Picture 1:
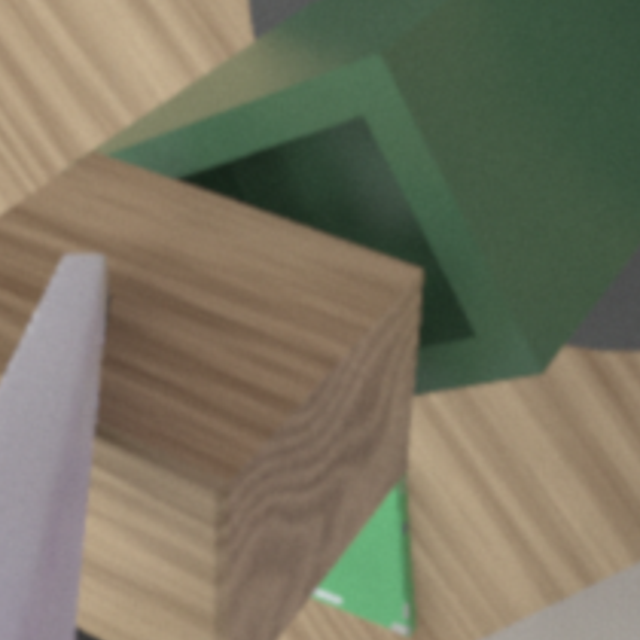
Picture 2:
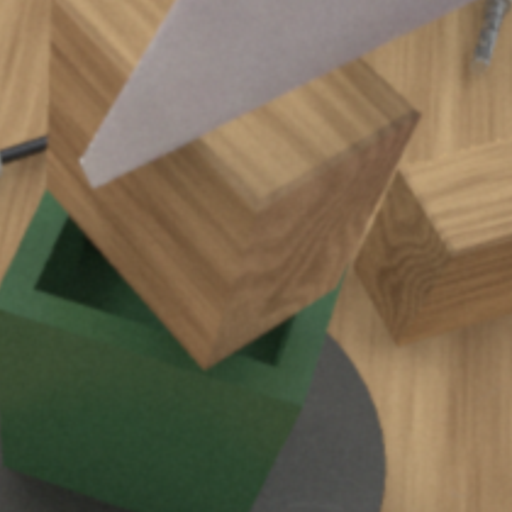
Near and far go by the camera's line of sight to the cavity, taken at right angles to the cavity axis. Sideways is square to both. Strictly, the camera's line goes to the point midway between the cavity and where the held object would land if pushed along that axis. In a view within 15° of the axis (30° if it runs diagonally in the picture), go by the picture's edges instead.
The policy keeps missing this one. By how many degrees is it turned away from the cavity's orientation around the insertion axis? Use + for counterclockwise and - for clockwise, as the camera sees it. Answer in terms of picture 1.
-34°

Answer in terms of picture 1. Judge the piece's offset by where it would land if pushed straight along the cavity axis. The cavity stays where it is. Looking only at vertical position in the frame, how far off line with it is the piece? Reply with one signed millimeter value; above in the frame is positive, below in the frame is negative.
-1 mm
